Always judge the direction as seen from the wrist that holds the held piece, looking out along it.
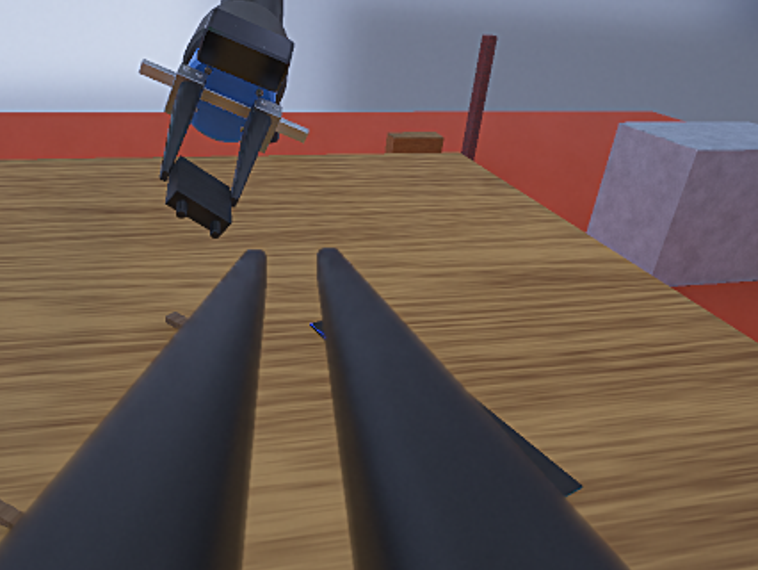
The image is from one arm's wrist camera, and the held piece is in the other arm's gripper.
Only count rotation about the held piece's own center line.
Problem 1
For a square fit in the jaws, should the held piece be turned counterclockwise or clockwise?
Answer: Clockwise
